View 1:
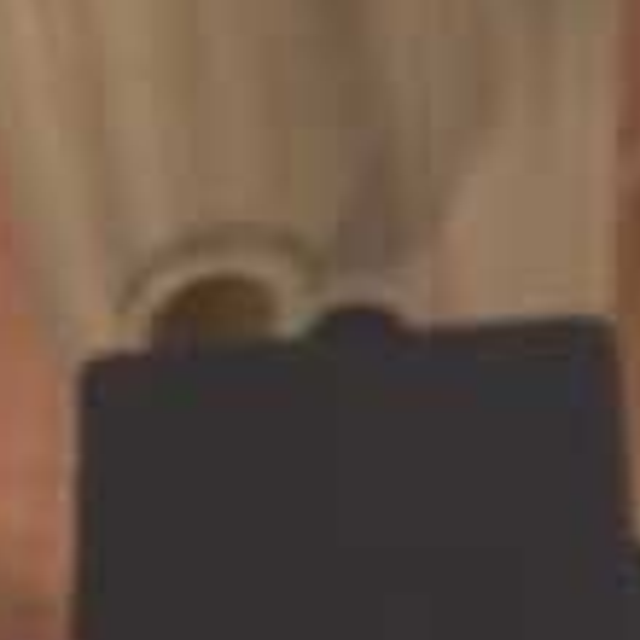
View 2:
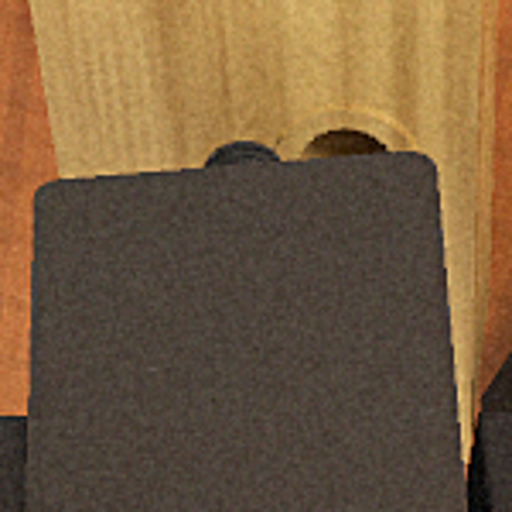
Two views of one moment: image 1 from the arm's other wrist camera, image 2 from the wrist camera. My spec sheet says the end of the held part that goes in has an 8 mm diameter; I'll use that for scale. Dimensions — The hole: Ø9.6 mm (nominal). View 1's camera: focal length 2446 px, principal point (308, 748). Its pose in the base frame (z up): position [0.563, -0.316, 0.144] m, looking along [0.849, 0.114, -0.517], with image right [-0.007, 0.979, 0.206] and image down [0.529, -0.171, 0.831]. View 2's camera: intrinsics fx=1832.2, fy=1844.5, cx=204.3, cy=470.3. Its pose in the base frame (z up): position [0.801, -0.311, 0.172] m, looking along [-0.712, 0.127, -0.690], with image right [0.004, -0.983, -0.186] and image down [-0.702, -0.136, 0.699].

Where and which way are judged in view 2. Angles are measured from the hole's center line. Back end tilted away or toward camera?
away
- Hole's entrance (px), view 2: (346, 174)
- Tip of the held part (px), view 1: (358, 339)
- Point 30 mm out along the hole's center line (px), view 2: (299, 383)
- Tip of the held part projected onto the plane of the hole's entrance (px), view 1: (350, 313)
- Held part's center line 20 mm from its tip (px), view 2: (248, 325)
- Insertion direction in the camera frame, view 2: [0.19, -0.70, 0.69]
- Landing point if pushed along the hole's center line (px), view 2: (247, 154)
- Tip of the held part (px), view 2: (243, 169)
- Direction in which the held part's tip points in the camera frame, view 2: [-0.01, -0.79, 0.62]
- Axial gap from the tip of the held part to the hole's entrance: 2.5 mm
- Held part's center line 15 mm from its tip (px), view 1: (363, 491)
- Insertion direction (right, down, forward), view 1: [-0.21, -0.83, 0.52]
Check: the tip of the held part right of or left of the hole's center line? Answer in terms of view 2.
Left
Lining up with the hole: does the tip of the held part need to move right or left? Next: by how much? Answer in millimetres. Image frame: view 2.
9.7 mm right
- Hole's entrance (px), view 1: (218, 325)
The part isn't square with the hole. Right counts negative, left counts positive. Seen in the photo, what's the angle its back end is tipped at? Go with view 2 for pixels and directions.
-12°
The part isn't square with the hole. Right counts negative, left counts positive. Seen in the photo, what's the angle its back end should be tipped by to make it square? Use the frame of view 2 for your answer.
12°
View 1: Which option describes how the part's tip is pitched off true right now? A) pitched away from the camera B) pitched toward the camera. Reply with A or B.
A
